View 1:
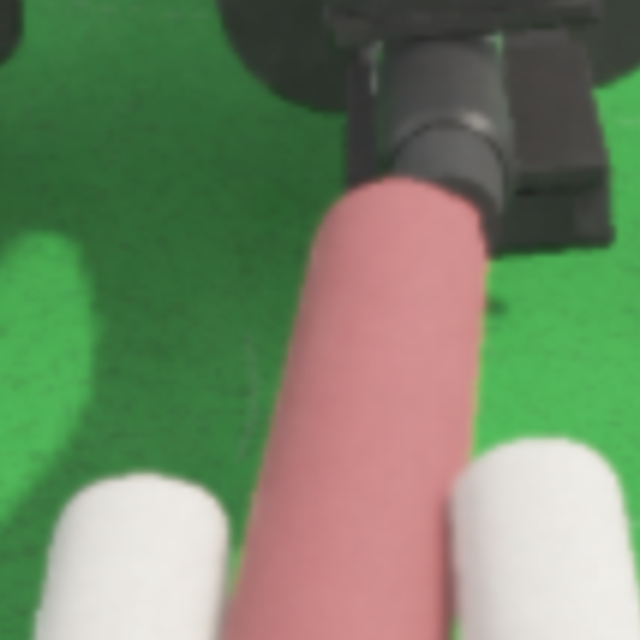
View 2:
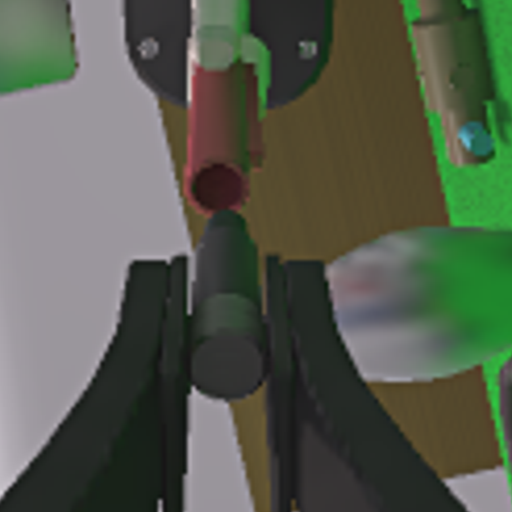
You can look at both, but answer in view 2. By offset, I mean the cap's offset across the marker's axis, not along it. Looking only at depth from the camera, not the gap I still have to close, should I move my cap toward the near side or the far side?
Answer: Toward the far side.
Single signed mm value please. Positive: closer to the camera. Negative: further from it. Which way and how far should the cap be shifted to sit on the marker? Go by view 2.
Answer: -2.9
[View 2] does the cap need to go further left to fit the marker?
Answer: no
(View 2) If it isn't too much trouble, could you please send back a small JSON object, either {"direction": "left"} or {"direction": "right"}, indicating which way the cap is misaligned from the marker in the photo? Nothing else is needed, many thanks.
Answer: {"direction": "left"}
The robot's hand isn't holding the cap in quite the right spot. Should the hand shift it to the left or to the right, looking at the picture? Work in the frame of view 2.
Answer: It should shift it to the right.
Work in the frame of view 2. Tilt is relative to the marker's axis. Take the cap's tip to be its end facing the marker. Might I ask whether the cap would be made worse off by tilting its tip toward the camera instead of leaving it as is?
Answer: No
